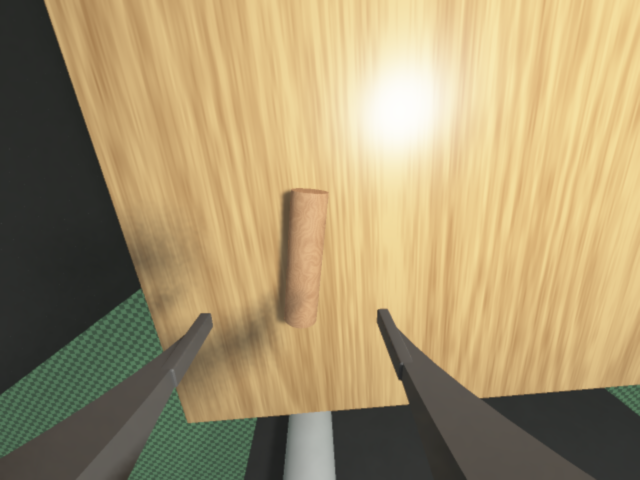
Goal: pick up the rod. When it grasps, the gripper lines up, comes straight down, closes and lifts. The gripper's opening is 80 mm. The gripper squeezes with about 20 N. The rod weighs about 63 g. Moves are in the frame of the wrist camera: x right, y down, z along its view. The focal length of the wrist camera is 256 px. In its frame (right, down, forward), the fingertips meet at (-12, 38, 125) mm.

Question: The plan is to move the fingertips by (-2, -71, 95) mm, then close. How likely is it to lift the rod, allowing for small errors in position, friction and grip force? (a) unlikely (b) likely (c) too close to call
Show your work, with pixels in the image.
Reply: Open fingertips: (256, 202) and (349, 200)
Their height above the table: 18 mm
Way in: clear.
The fingers overlap it by 15 mm from their tips.
Width at the pads: 32 mm
Once gripped, the pads press on it about 5° from head-on.
Weight: about 63 g
Center of mass: (304, 259), 55 mm horizontally from the middle of where it's gripped
The pads can hold that.
Answer: b

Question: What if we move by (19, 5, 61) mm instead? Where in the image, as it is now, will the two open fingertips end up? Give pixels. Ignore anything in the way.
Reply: (274, 300) and (384, 298)

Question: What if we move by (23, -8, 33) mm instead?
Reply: (271, 290) and (401, 287)

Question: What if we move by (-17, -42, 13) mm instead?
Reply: (190, 233) and (339, 230)

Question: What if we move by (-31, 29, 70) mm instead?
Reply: (210, 328) and (315, 326)
